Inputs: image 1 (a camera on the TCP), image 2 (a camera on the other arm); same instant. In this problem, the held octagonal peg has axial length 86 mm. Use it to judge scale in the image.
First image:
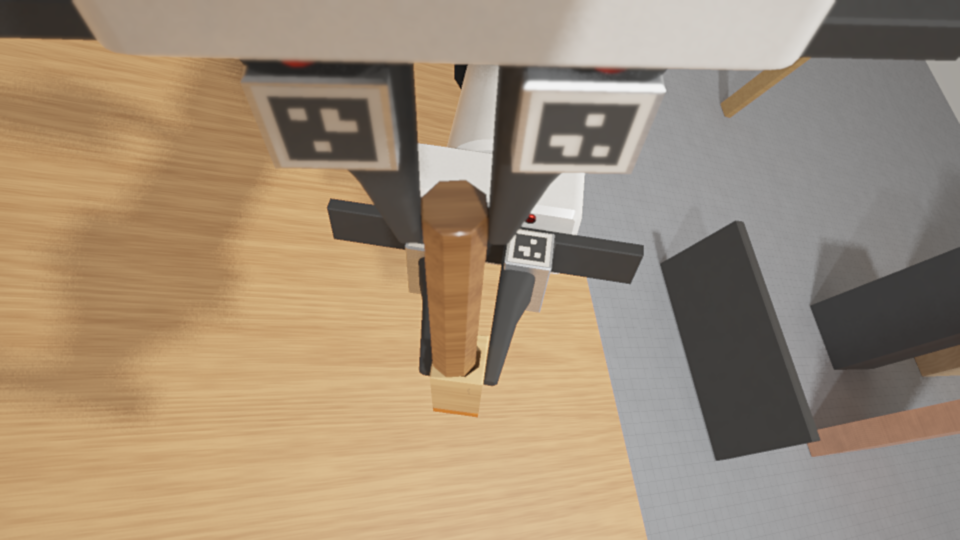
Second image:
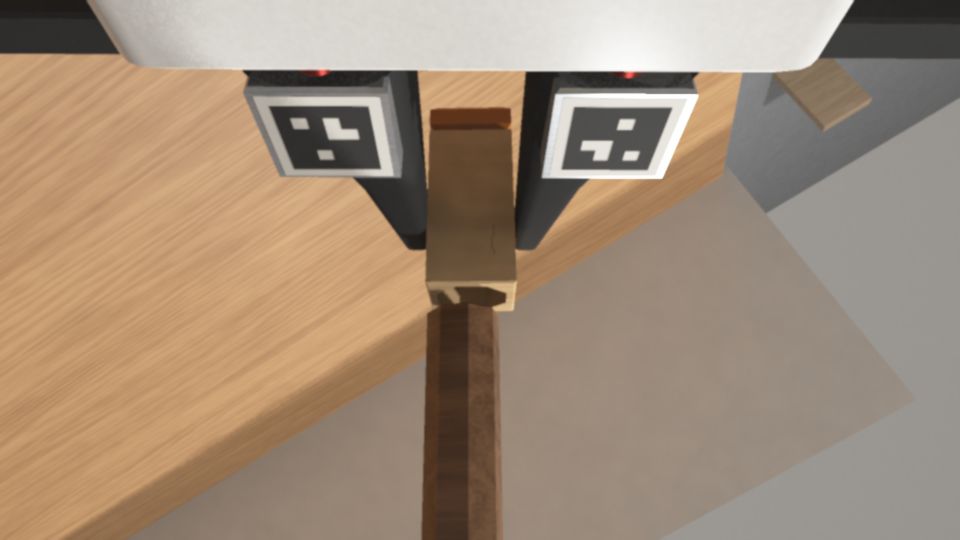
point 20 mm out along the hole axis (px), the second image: [472, 399]
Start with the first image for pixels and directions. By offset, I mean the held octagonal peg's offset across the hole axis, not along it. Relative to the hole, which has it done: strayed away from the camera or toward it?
toward
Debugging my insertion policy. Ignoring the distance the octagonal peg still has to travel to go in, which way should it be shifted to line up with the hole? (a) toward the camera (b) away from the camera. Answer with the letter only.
b
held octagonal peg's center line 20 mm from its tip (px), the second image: [462, 414]
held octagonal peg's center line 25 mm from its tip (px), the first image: [453, 326]
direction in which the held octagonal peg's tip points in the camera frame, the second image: [-0.01, -0.93, 0.38]
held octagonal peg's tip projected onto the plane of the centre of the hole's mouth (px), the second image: [463, 301]
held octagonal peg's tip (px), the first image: [453, 357]
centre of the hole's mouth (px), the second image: [472, 298]
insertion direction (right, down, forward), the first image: [-0.04, 0.48, 0.88]
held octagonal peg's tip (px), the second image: [463, 313]
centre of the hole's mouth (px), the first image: [459, 356]
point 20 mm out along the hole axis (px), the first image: [460, 332]
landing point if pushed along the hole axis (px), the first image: [453, 360]
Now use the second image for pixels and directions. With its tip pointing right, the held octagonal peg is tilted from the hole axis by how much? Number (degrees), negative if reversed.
0
